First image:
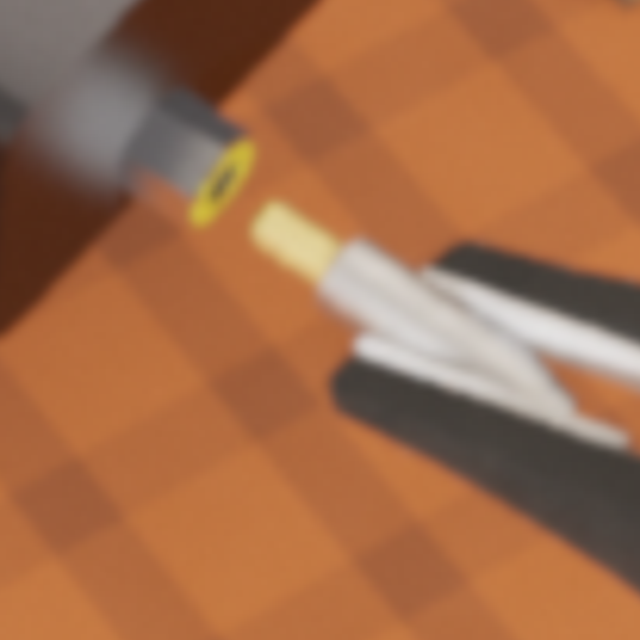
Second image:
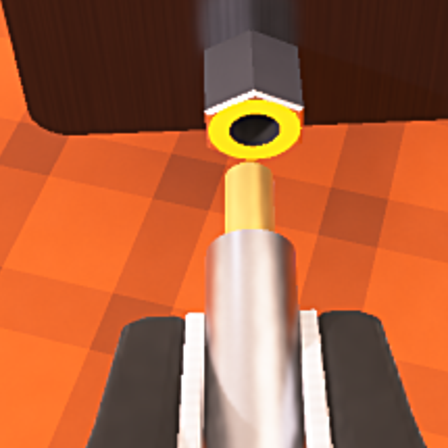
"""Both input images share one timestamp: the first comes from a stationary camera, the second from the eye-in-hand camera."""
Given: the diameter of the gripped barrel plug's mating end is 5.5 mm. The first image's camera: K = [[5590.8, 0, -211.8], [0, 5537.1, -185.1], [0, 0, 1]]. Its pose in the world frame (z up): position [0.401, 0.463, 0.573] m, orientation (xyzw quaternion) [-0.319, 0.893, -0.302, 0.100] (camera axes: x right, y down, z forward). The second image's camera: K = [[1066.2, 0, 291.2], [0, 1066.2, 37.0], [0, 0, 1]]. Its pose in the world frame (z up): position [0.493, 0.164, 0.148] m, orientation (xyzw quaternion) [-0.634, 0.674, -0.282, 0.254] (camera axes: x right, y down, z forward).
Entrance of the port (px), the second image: (254, 130)
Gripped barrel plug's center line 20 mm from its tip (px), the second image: (252, 331)
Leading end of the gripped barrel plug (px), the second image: (249, 171)
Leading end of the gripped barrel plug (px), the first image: (262, 217)
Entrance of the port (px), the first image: (222, 183)
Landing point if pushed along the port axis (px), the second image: (246, 130)
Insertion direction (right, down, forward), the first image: [-0.78, -0.51, 0.37]
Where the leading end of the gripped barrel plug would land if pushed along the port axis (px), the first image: (217, 188)
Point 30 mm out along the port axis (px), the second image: (267, 365)
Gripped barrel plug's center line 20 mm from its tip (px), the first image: (406, 317)
